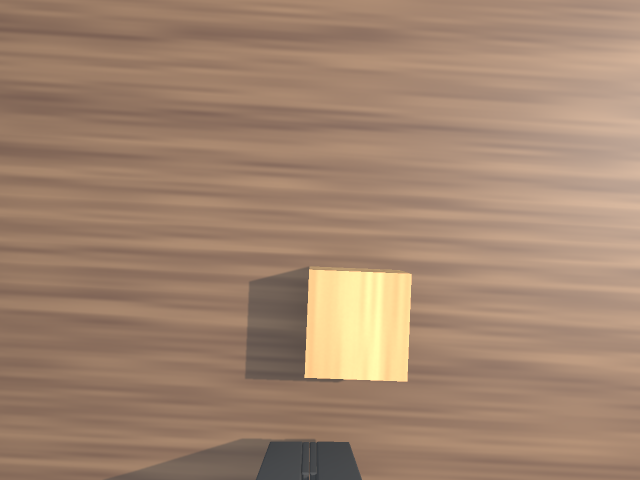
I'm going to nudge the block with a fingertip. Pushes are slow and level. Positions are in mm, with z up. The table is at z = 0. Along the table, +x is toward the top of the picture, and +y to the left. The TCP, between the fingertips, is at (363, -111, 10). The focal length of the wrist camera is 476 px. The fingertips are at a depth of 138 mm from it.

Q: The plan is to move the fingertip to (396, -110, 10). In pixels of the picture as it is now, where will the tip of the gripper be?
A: (303, 342)

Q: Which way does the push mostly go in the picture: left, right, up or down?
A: up

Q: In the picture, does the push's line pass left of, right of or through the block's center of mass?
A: Left of it

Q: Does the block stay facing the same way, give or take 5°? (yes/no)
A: no
